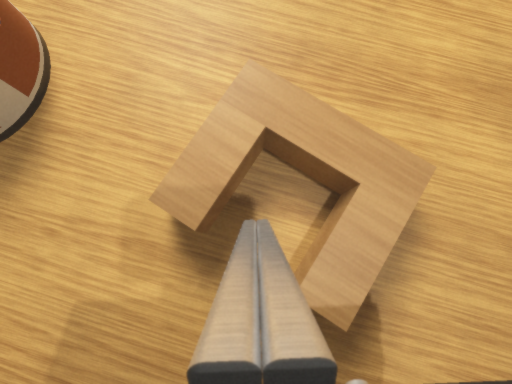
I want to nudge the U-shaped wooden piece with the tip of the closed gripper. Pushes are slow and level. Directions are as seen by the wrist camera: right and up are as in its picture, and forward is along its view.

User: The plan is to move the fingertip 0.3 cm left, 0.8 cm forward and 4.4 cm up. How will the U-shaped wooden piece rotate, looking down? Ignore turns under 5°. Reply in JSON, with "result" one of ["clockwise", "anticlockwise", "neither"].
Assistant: {"result": "clockwise"}

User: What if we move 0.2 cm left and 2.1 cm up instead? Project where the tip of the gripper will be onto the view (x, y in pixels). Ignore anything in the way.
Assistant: (252, 185)
